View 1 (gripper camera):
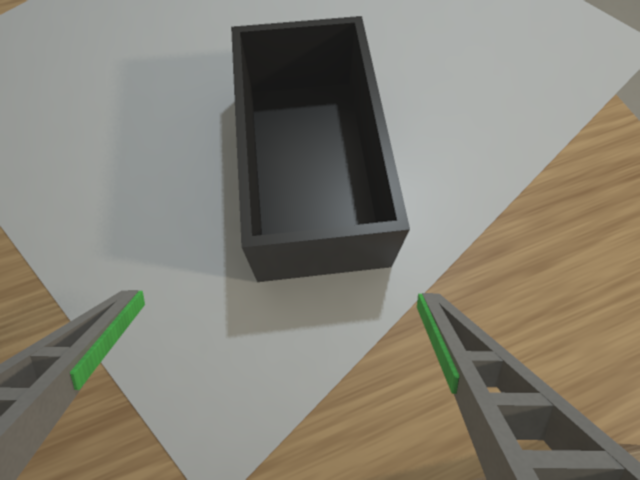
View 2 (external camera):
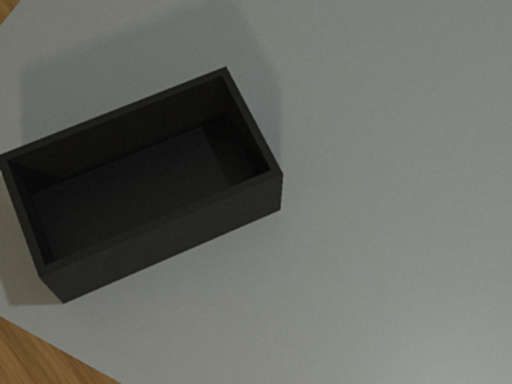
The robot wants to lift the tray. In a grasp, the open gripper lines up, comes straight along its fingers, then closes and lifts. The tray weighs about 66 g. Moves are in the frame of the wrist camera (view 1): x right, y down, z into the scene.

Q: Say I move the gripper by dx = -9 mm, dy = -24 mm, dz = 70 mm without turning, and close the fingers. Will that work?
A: No.
